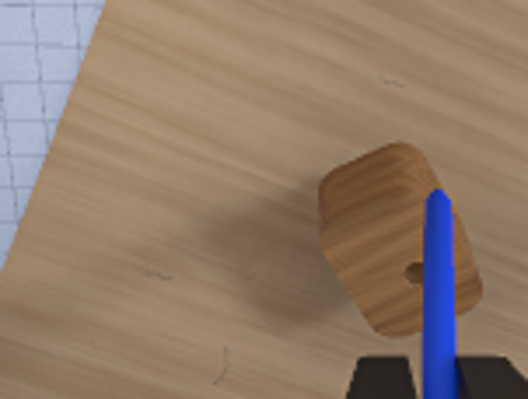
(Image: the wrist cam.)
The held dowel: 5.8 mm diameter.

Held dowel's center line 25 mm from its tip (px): [438, 271]
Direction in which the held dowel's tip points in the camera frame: [0.16, -0.43, 0.89]
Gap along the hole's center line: 4.9 mm
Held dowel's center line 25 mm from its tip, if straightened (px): [458, 268]
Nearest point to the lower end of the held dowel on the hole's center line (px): [421, 288]
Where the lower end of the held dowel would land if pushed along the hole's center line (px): [434, 182]

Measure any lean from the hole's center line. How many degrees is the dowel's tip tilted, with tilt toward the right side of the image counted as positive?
9°

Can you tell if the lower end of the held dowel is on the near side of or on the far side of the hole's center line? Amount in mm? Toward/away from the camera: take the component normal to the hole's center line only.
23.7 mm to the near side

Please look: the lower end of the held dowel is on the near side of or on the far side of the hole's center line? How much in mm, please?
23.7 mm to the near side
